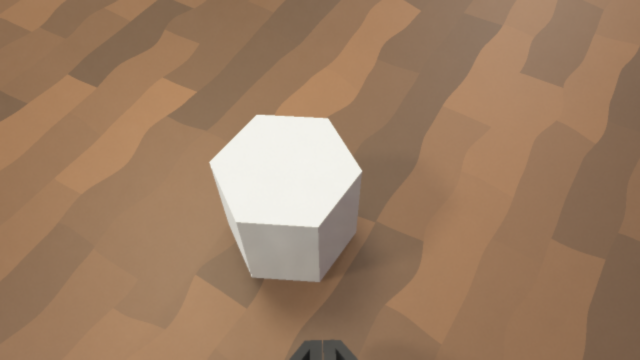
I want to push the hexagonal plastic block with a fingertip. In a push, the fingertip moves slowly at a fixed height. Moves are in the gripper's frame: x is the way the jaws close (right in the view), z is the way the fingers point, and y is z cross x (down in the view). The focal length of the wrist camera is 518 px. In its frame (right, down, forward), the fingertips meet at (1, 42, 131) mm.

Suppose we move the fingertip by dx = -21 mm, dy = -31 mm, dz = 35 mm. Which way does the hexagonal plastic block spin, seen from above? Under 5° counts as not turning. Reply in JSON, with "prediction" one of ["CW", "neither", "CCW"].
{"prediction": "CW"}

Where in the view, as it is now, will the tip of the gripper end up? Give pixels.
(248, 195)

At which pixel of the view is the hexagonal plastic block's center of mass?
(288, 200)
